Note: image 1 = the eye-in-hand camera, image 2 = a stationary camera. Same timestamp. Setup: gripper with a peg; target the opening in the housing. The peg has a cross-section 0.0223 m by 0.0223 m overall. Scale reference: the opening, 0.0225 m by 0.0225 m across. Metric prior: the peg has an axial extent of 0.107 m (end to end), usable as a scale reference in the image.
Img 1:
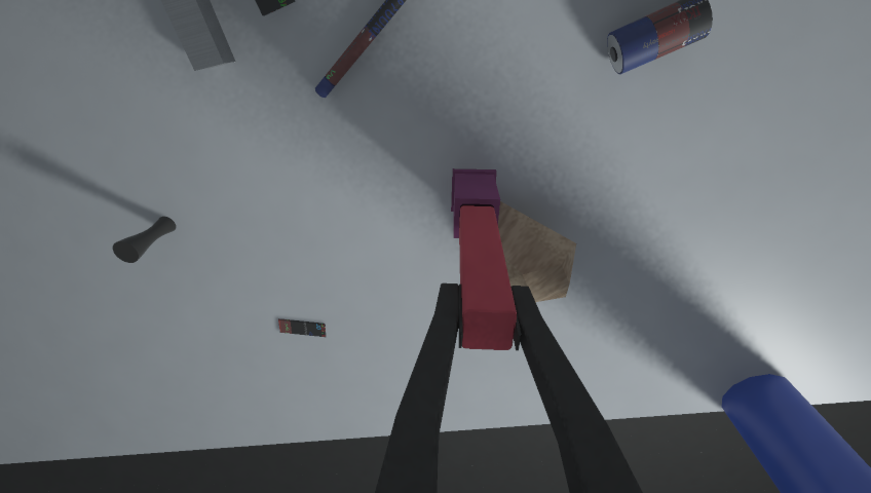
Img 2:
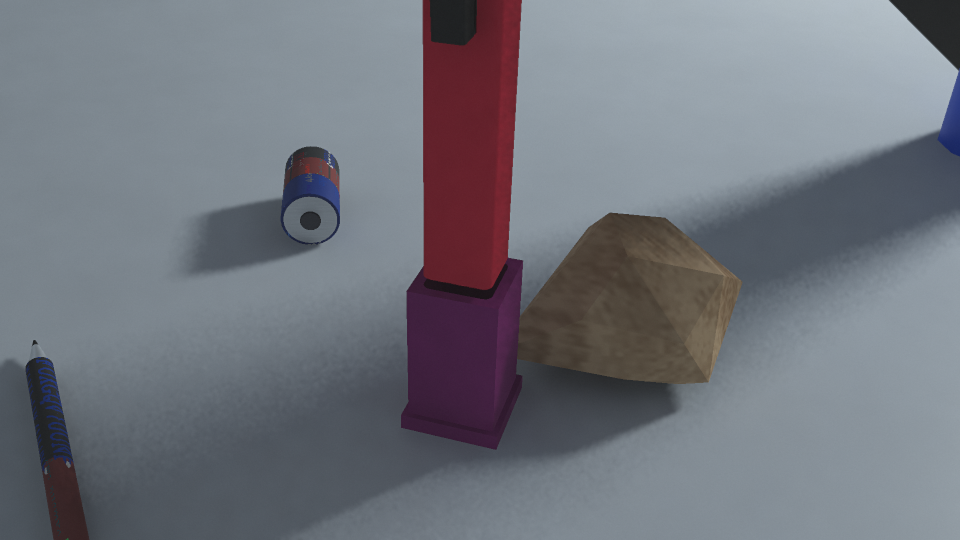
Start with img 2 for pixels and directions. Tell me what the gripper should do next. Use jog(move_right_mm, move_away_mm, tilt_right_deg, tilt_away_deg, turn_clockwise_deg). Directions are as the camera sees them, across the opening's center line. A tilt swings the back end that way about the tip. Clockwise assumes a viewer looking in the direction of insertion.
jog(0.1, 0.0, 0, 0, 0)
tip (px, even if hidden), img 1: [476, 221]
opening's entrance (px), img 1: [476, 219]
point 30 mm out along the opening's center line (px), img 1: [478, 240]
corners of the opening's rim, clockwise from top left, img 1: [460, 203], [494, 204], [491, 234], [458, 233]
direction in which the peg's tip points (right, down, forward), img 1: [0.05, -0.50, 0.86]
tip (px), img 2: [466, 267]
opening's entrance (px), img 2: [466, 275]
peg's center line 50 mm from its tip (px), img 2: [470, 120]
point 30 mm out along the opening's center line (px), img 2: [468, 191]
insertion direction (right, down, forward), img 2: [-0.03, 0.84, 0.54]
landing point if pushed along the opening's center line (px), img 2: [466, 275]
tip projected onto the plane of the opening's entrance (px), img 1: [476, 219]
